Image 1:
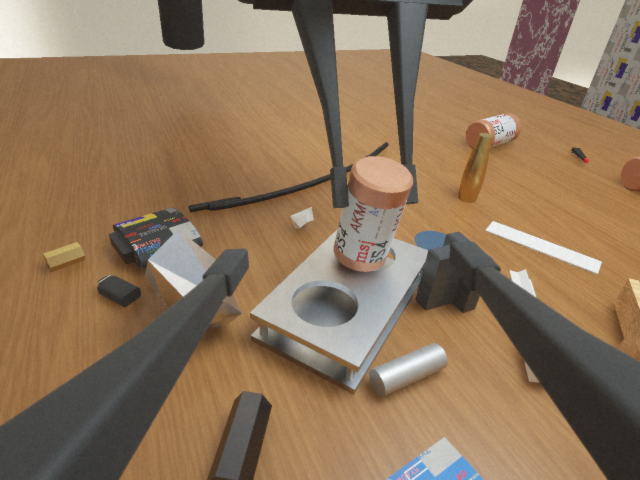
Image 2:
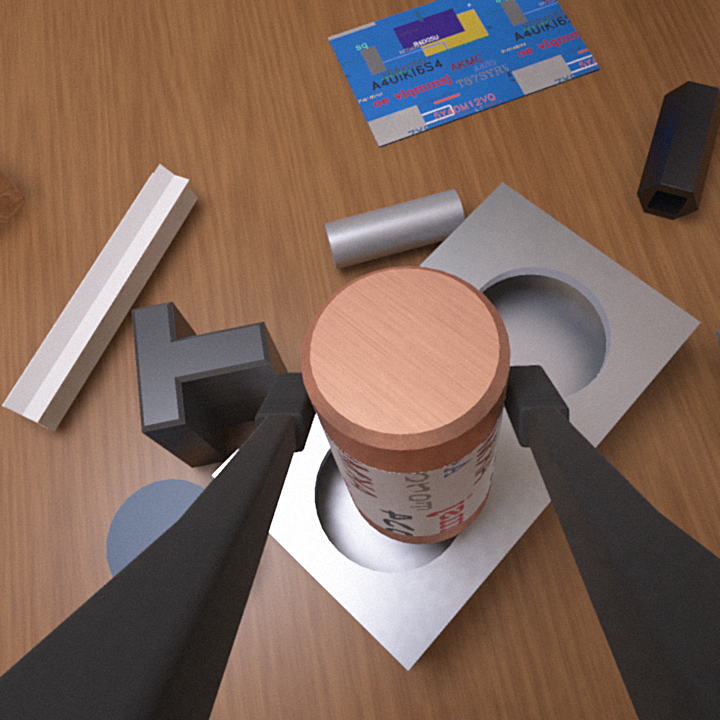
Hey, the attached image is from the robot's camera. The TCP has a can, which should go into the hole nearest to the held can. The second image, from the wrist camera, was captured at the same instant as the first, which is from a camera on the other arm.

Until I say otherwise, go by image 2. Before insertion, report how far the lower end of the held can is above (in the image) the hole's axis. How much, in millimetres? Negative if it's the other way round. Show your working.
Leading end at (419, 474), hole at (390, 492)
Gap along the axis ≈ 2.5 mm
Pushed straight in, it lands at (418, 476)
Its miss has a component of 15.3 px toward the top of the picture
Scale that way ≈ 3.82 px/mm
Offset = 15.3 / 3.82 = 4.0 mm
Answer: 4.0
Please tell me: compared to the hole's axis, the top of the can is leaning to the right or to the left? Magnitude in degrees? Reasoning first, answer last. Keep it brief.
Leading end at (419, 474)
50 mm back along its center line: (408, 391)
If it were straight, that would be at (423, 424)
The difference has a component of 13.9 px to the left
At about 5.16 px/mm, that's 13.9 / 5.16 = 2.7 mm
Its top leans asin(2.7 / 50) = 3° that way, so its leading end points to the right
Answer: 3° left
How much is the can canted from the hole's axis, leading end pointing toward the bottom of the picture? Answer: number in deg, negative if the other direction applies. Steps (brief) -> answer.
Leading end at (419, 474)
50 mm back along its center line: (408, 391)
If it were straight, that would be at (423, 424)
The difference has a component of 34.4 px toward the top of the picture
At about 4.95 px/mm, that's 34.4 / 4.95 = 6.9 mm
Its top leans asin(6.9 / 50) = 8° that way, so its leading end points toward the bottom of the picture
Answer: 8
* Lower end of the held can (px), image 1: (359, 254)
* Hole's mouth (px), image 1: (367, 252)
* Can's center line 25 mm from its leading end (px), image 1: (367, 227)
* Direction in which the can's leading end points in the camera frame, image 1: [-0.14, 0.74, 0.66]
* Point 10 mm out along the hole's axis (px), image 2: (389, 485)
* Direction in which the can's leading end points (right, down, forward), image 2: [0.11, 0.47, 0.87]
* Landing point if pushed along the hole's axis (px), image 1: (358, 257)
